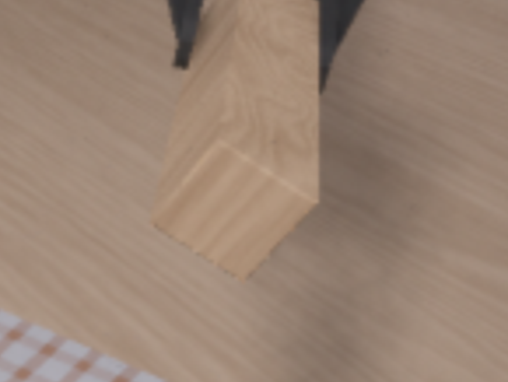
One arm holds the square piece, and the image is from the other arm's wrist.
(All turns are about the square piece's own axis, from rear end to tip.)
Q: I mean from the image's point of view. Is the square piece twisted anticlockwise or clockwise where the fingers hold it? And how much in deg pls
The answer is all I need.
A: Clockwise, 23 degrees

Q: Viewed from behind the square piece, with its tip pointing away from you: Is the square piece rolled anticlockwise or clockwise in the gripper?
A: Anticlockwise
